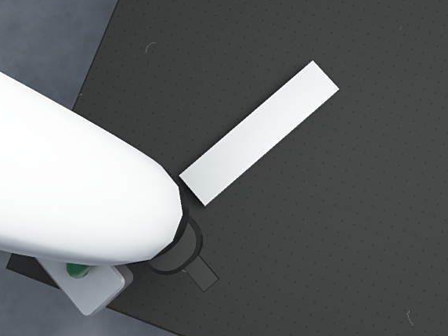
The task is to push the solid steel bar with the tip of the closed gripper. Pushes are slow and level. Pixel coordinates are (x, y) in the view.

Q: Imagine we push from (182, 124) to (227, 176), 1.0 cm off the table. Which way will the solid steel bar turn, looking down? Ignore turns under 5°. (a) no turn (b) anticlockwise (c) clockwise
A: b
